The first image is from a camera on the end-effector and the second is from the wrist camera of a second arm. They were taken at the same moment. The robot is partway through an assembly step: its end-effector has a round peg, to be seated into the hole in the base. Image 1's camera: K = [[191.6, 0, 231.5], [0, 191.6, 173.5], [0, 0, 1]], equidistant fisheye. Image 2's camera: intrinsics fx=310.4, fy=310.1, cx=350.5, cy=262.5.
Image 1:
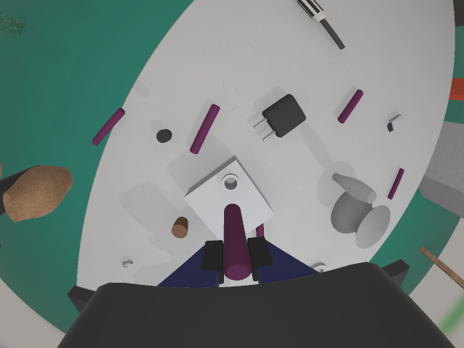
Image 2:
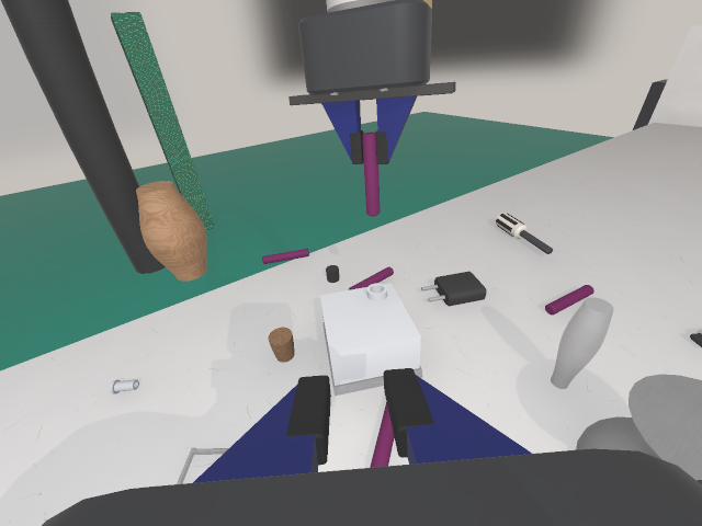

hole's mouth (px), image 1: (230, 183)
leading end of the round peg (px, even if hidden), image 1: (232, 210)
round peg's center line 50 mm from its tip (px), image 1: (236, 253)
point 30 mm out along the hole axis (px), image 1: (231, 192)
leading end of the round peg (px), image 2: (373, 214)
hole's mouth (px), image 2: (377, 288)
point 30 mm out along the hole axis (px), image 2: (375, 261)
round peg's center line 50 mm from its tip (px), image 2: (370, 152)
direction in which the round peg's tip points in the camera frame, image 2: [0.08, 0.87, 0.49]
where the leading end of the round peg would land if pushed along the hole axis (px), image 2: (376, 288)
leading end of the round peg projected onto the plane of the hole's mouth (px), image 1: (230, 183)
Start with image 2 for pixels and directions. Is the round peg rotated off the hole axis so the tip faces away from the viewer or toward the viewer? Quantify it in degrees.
away, 0.1 degrees
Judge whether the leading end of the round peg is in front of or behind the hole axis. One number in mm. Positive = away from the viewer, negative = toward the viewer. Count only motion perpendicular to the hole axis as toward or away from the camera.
+1
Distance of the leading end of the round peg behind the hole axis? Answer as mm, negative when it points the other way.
+1
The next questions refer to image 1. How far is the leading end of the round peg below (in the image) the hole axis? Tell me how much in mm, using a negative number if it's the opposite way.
-1
